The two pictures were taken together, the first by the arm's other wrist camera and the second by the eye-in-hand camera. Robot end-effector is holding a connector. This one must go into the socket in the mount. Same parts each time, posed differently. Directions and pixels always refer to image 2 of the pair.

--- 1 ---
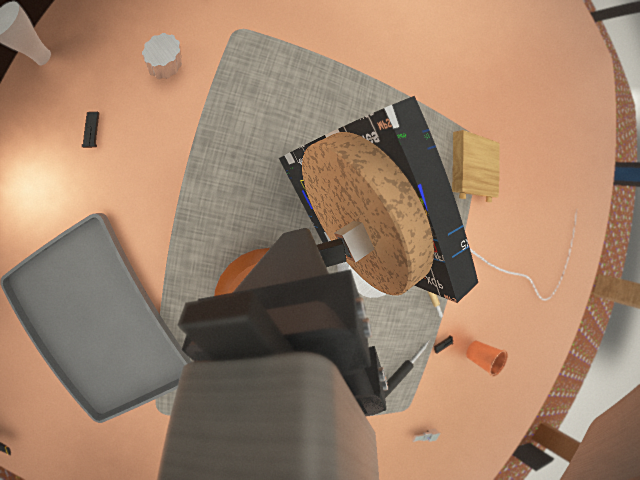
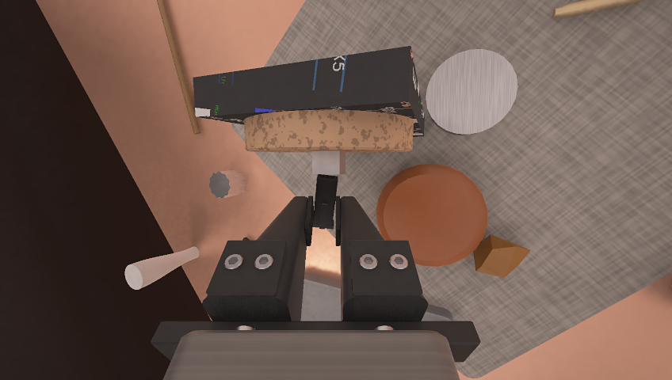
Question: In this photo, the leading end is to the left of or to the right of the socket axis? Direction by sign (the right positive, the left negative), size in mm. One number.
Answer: -0.6

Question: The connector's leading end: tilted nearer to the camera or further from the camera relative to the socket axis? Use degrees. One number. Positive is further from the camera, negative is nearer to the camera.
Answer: -19.2

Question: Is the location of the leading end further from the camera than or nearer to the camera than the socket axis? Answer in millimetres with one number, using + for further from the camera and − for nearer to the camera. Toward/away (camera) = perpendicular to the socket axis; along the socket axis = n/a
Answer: -1.5

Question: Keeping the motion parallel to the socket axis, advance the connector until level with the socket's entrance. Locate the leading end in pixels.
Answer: (327, 174)

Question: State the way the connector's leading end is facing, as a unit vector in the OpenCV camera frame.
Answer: [0.11, -0.89, -0.45]

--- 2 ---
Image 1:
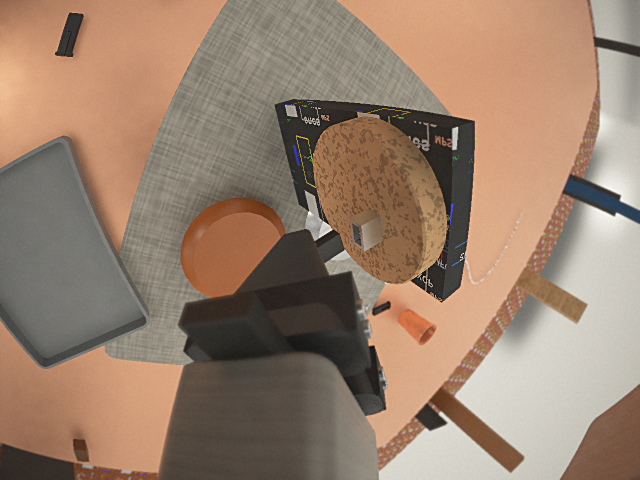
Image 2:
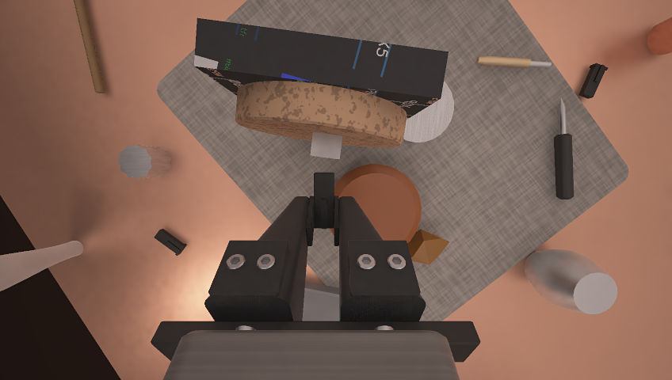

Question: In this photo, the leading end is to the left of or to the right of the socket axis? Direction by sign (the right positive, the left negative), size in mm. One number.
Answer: 0.3

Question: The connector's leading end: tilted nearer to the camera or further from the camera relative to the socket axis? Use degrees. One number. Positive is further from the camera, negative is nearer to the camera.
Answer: -1.3

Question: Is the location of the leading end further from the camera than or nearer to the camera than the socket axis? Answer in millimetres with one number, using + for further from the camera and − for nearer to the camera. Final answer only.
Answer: 2.9

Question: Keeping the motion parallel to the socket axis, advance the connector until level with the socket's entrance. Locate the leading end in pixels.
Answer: (325, 157)

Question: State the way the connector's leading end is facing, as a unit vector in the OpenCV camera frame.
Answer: [0.00, -0.99, -0.13]

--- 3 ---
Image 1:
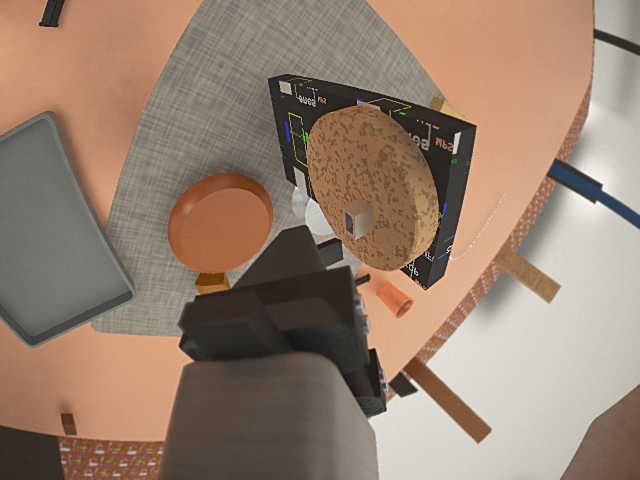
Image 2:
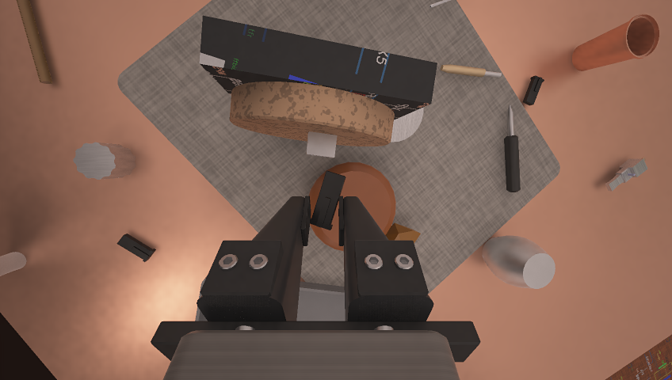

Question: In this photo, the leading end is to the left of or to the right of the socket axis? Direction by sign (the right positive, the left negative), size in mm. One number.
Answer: 8.3

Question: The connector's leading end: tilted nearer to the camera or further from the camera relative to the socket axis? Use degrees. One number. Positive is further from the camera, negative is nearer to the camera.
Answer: 3.5

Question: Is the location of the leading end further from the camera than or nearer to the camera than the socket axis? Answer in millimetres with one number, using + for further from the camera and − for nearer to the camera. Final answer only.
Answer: -0.9

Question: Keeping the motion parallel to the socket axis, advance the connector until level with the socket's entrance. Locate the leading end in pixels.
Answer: (338, 158)

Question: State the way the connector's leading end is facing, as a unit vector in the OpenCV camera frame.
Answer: [0.30, -0.95, -0.02]

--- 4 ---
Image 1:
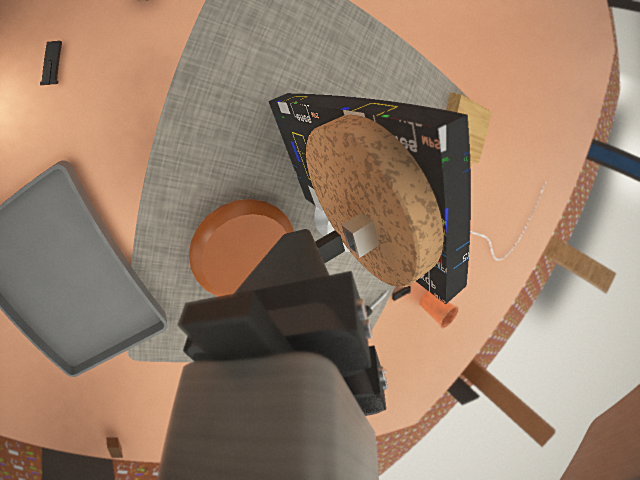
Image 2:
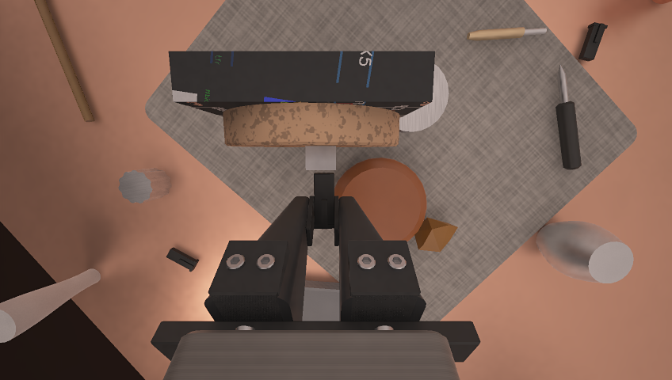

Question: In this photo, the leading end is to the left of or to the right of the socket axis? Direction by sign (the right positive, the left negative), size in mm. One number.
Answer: 1.1

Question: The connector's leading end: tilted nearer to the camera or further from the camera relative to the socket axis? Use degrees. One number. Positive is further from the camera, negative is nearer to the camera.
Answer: -2.0

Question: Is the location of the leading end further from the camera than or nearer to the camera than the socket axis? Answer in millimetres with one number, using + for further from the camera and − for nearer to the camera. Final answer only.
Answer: 4.7

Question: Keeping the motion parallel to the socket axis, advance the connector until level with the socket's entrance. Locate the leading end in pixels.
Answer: (323, 168)

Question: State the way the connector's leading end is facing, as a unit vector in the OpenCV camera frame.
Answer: [0.00, -0.98, -0.19]

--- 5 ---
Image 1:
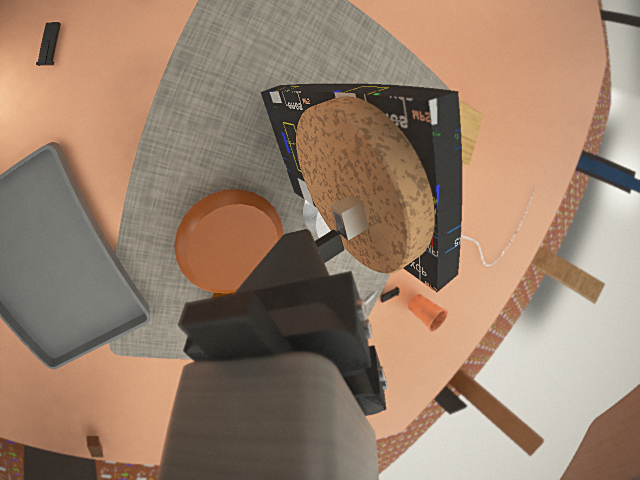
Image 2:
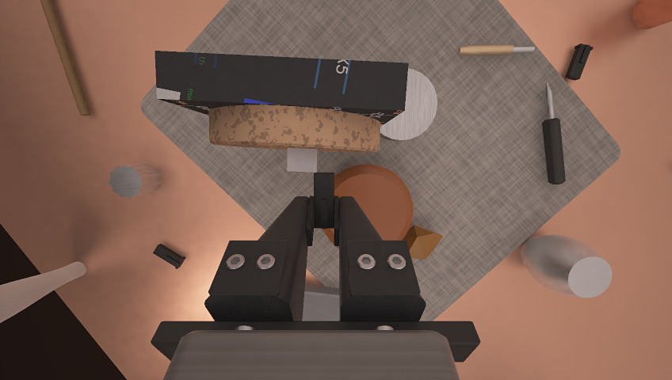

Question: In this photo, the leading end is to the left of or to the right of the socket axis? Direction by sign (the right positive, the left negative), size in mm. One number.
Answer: 9.3

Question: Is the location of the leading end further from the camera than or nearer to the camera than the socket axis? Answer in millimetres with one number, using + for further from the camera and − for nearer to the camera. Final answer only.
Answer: 1.9

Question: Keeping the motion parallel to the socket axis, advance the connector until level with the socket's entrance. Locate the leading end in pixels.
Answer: (324, 171)

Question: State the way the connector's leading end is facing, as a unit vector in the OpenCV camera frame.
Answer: [0.00, -0.99, -0.13]
